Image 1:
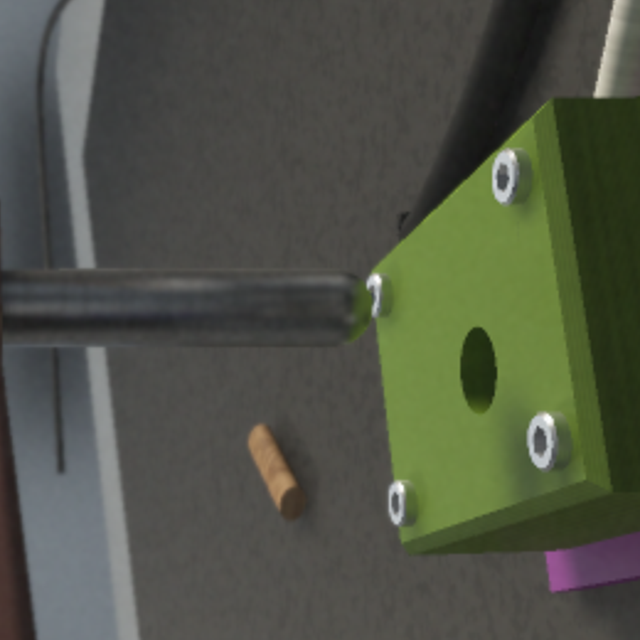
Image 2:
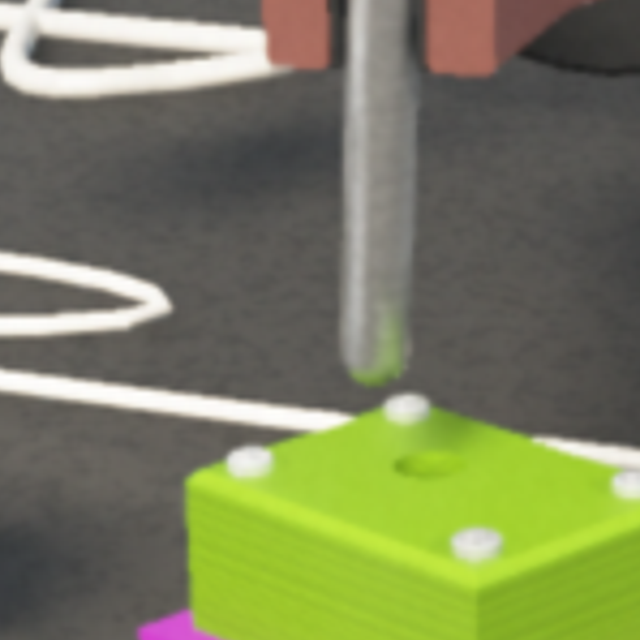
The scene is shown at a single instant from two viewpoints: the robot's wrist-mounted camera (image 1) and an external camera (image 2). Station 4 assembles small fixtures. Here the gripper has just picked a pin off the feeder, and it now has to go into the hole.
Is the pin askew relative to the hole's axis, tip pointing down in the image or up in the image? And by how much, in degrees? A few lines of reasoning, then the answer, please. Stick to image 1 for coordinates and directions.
Tip at (371, 307)
30 mm back along its center line: (71, 307)
If it were straight, that would be at (73, 314)
The difference has a component of 7.3 px up in the image
At about 9.99 px/mm, that's 7.3 / 9.99 = 0.7 mm
Its tail end leans asin(0.7 / 30) = 1° that way, so its tip points down in the image
=> down, 1°

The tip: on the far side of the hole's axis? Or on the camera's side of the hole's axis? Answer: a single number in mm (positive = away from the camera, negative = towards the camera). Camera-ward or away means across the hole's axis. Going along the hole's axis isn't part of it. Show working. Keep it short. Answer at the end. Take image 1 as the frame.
Image 1: tip at (371, 307), hole at (477, 370)
Image 2: tip at (374, 380), hole at (430, 465)
Let g be the gap along the axis, d the offset away from image 1's camera, and s the offset downward in image 1
s ≈ -6.6 mm
In image 1 it looks 9.8 mm out along the axis: 0.92 g + 0.39 d + 0.01 s = 9.8
In image 2 it looks 9.7 mm out along the axis: 0.94 g - 0.3 d + 0.17 s = 9.7
Solving: g = 11.2 mm, d = -1.1 mm
=> -1.1

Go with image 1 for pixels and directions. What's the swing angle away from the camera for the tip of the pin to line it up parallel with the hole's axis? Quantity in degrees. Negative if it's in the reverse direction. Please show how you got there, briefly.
If it were straight, the pin would be seen about 71° from end-on
It's seen about 78° from end-on
Its tail end leans 78 - 71 = 7° away from the camera, so its tip points towards the camera
=> 7

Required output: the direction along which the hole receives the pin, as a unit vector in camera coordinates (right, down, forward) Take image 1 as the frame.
[1.00, -0.02, 0.07]

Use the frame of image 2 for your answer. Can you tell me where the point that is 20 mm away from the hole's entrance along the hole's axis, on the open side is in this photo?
(428, 298)

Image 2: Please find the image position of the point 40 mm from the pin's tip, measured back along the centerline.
(383, 40)

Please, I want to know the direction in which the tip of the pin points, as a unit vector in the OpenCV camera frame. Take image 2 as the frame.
[0.03, 0.80, 0.60]

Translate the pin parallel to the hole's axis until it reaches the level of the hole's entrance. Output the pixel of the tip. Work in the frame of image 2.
(375, 473)

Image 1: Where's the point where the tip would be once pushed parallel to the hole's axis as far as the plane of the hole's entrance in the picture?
(480, 305)

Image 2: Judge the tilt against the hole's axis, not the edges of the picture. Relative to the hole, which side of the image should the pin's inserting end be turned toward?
Right
